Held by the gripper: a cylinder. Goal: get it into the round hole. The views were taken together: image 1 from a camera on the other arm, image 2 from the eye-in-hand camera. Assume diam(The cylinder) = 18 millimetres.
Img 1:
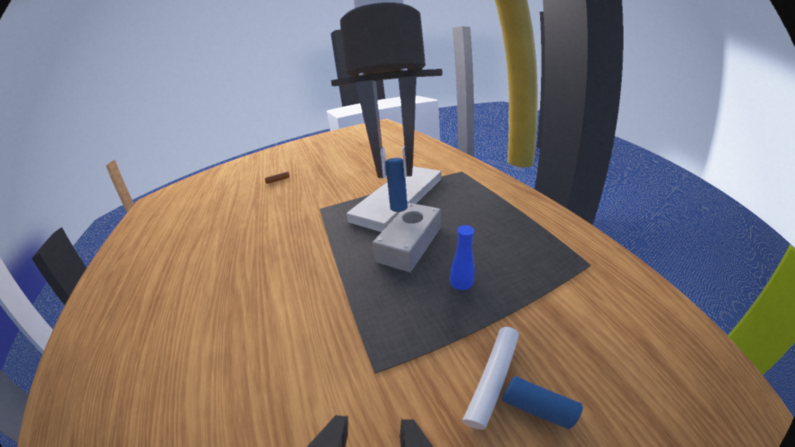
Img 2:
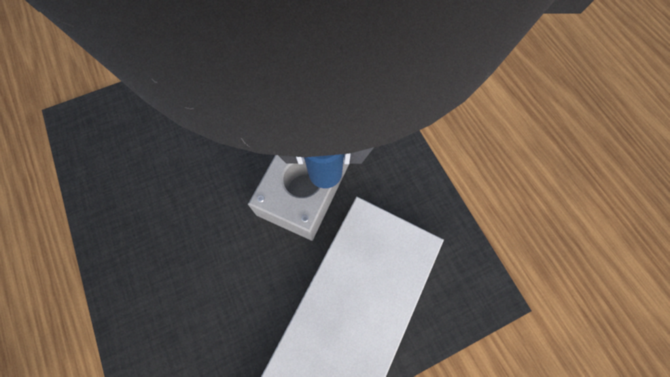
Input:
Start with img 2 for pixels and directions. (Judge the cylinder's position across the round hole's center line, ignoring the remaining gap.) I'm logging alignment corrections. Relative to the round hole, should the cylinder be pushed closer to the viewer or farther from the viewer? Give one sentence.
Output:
It should be pushed farther from the viewer.

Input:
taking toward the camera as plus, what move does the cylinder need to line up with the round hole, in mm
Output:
-2.4 mm

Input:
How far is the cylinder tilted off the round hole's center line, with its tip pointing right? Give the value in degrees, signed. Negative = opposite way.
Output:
+1

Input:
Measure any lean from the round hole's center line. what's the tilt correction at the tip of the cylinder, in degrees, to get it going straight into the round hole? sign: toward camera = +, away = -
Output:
+7°
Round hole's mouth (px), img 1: (412, 217)
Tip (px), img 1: (398, 209)
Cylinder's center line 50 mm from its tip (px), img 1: (394, 160)
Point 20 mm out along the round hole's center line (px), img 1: (411, 199)
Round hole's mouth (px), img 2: (302, 178)
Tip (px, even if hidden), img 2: (325, 172)
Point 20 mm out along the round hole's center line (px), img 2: (299, 164)
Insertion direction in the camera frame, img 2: [-0.01, 0.33, 0.94]
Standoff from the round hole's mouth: 9.9 mm
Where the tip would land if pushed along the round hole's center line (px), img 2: (325, 179)
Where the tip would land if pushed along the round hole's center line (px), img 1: (399, 217)

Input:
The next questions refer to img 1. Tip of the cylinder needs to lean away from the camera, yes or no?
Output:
Yes

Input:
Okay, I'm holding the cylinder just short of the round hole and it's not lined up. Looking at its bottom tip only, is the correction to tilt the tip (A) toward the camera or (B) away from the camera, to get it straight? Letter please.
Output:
B
